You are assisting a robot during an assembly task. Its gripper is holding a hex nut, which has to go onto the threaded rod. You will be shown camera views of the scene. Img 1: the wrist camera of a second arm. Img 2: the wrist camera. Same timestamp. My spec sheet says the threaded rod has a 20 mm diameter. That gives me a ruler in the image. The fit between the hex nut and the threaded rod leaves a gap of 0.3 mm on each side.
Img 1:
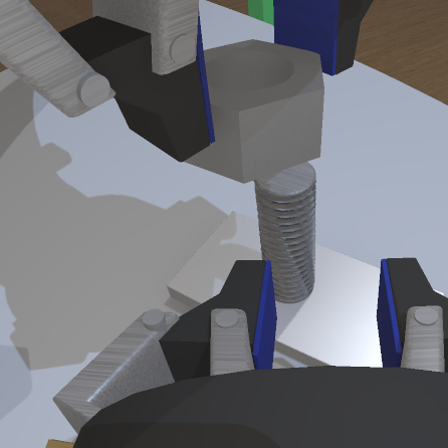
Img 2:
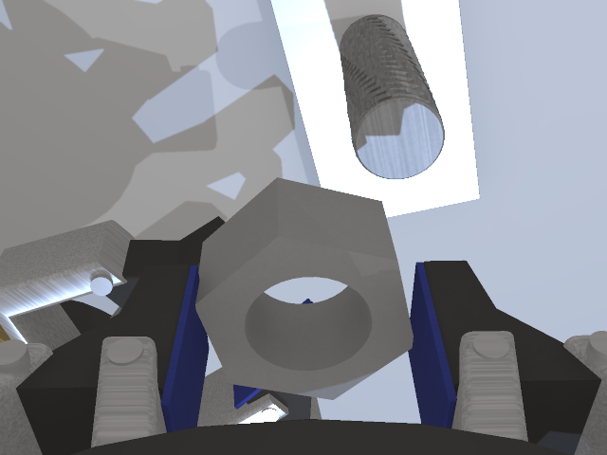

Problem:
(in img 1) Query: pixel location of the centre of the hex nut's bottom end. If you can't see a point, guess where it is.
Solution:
(249, 135)

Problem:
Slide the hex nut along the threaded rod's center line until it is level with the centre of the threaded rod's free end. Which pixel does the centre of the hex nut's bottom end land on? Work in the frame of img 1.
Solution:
(258, 222)

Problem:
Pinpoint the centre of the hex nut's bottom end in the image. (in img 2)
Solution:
(303, 261)

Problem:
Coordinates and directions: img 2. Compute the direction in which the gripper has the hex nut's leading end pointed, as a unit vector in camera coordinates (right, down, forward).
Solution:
[-0.05, -0.58, 0.81]

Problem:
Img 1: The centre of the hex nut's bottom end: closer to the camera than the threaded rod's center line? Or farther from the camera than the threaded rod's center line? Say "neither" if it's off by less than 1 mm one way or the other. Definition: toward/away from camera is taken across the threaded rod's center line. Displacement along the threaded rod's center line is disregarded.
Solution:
closer

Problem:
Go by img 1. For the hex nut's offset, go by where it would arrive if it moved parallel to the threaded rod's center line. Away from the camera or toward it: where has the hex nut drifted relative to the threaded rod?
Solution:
Toward it

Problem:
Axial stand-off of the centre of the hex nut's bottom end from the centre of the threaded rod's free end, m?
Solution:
0.029 m

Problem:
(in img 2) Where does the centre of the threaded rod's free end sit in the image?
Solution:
(399, 141)

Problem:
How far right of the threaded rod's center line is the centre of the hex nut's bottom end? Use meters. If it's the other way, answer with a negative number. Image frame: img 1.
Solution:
-0.009

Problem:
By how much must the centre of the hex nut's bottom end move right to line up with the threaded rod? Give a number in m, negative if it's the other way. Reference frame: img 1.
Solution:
0.009

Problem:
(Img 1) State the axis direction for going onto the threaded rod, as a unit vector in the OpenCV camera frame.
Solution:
[-0.03, 0.68, 0.74]

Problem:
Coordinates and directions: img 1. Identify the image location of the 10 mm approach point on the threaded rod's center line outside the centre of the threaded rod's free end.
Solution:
(283, 147)

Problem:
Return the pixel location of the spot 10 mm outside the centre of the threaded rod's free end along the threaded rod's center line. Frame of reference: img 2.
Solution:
(405, 164)

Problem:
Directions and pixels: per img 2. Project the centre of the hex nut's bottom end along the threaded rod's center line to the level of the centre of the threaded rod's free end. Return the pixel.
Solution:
(303, 180)

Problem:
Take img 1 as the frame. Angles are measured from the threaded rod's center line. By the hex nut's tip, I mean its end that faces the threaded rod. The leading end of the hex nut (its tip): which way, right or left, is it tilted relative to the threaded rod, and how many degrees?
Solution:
Left, 2°

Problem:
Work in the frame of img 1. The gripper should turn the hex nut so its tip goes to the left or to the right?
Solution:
So the tip goes to the right.

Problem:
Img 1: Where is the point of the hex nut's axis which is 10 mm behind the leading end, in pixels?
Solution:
(247, 97)

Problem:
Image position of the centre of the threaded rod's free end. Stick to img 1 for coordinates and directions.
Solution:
(284, 173)
